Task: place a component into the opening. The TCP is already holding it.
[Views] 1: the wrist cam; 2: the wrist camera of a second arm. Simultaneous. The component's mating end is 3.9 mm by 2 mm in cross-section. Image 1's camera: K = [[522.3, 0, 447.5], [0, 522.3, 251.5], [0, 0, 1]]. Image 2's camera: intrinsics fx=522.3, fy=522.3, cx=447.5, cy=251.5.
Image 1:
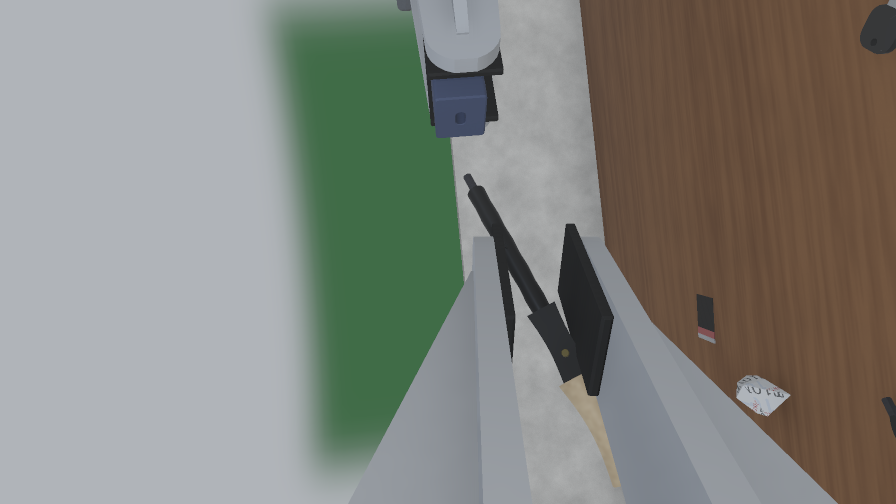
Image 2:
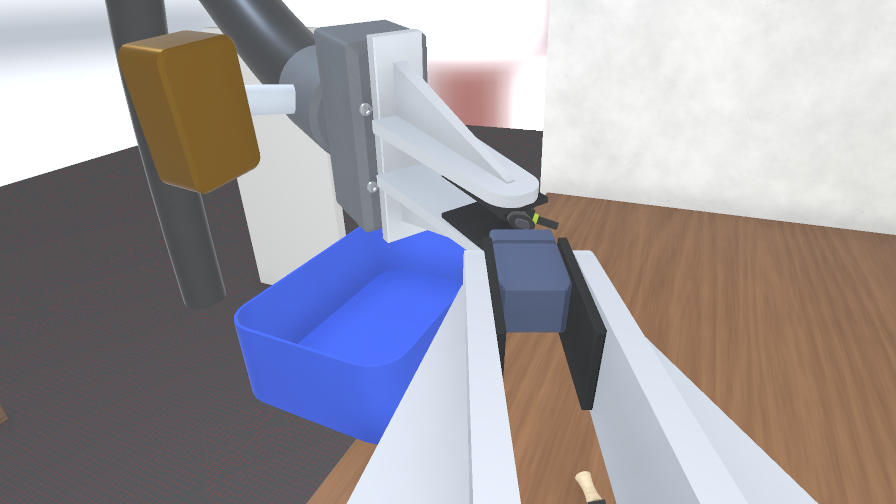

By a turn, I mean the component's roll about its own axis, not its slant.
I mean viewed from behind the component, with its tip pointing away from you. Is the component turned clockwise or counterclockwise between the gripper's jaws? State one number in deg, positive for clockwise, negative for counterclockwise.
-16
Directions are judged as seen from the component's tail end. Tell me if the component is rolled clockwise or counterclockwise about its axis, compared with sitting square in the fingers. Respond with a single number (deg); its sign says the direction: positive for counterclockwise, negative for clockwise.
16
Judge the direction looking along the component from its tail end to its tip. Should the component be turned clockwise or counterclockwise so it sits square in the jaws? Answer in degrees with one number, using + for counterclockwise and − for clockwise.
-16
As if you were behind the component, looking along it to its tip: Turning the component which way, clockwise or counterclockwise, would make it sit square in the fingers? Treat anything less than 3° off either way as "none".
Clockwise
